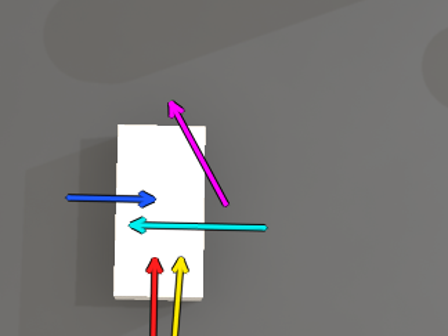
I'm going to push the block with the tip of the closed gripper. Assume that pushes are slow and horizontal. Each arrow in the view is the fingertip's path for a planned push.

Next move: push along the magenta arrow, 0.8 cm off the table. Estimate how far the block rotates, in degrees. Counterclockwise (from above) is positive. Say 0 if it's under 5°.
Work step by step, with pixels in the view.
The push goes from [225, 204] to [171, 103].
In the view, it goes mostly up.
The center of mass is at [159, 213].
The push's line passes right of the center of mass.
Pushing up, right of the center of mass, turns it counterclockwise.
Answer: 16
